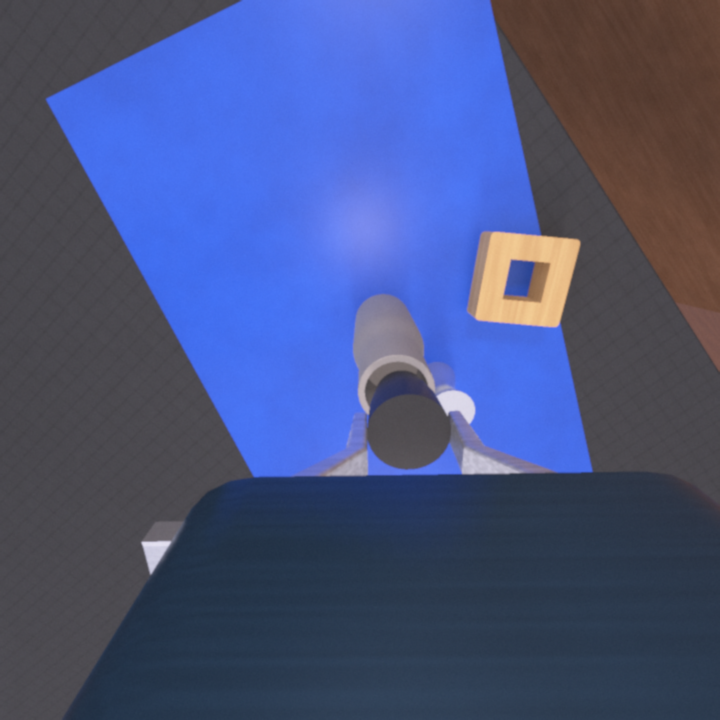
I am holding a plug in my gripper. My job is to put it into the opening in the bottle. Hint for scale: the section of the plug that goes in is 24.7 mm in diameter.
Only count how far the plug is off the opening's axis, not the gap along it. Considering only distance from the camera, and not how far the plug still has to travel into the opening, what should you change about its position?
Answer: Move it closer to the camera

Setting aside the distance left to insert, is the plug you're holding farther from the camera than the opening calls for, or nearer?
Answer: Farther

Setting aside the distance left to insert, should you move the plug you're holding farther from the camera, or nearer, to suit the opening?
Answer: Nearer

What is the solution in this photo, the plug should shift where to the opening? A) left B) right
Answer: A

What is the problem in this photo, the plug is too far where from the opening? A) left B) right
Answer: B

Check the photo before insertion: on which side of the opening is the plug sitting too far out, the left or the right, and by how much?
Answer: The right, 1.5 mm
